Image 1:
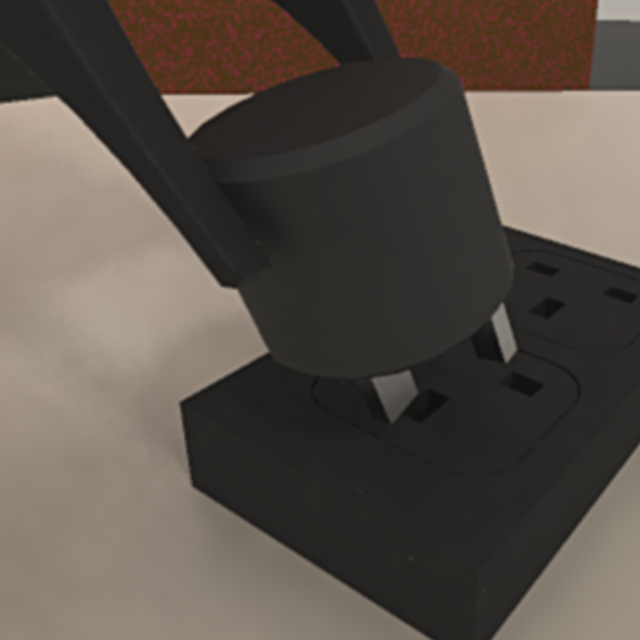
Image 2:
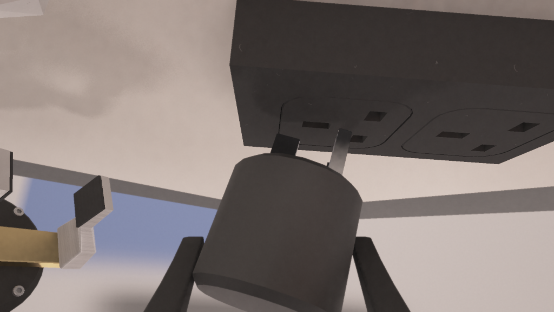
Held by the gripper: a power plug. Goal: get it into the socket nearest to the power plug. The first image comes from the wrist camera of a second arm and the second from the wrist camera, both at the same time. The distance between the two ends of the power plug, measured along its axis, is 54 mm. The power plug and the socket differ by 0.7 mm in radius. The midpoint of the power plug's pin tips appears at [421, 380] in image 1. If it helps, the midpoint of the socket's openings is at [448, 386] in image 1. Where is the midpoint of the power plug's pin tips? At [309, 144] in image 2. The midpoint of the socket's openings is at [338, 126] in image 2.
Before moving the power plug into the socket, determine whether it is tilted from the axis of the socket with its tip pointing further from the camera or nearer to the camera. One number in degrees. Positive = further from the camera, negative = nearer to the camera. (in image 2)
14
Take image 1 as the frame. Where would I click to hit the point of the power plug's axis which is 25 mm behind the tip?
[376, 265]
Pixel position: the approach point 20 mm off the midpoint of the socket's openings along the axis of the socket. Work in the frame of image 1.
[451, 296]
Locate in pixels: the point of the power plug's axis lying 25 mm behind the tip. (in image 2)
[290, 211]
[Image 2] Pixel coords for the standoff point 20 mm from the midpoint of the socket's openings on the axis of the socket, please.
[337, 184]
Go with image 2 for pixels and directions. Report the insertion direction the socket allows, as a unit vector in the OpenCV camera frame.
[0.06, -0.96, 0.28]
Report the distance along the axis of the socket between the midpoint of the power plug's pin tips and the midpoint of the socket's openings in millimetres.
6.8 mm
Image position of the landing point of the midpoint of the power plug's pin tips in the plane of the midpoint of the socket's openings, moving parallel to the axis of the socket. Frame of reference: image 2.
[310, 125]
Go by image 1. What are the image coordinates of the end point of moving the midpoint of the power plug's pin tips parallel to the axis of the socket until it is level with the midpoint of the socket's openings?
[420, 410]
